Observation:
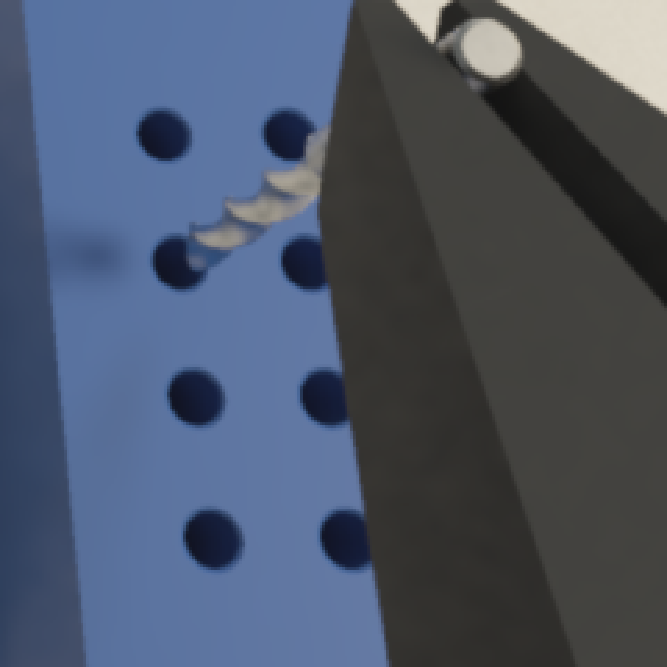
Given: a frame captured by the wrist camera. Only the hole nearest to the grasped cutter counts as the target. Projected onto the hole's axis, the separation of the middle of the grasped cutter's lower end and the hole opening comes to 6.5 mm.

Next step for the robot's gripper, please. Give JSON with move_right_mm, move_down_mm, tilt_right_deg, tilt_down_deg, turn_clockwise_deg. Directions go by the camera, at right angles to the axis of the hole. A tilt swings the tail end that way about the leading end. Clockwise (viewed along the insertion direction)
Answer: {"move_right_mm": 0.1, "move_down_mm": 0.1, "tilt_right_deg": 0, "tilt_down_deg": 0, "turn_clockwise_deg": 0}

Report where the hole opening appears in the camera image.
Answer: (178, 263)

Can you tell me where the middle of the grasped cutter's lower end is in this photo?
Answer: (197, 247)

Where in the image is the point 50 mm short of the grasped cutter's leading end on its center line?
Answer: (418, 98)

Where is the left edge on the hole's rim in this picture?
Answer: (152, 263)

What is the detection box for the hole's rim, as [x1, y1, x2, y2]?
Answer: [152, 237, 205, 289]

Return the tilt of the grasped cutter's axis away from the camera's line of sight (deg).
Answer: 20°

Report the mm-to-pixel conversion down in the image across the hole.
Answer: 11.5

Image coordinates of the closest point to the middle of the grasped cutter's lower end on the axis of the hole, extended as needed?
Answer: (199, 249)

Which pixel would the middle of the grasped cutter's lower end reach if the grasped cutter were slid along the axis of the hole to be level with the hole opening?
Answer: (176, 261)
